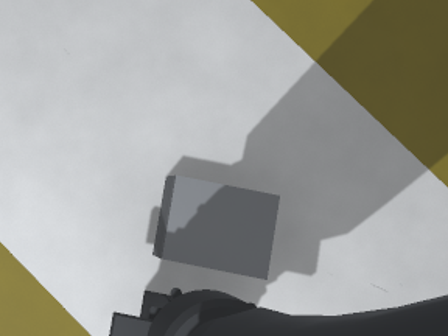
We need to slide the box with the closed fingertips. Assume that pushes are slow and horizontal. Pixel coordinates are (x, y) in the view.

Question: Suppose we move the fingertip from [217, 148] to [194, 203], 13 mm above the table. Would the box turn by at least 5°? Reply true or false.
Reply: true

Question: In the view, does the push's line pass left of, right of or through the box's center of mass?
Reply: Left of it

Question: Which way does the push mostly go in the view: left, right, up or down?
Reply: down
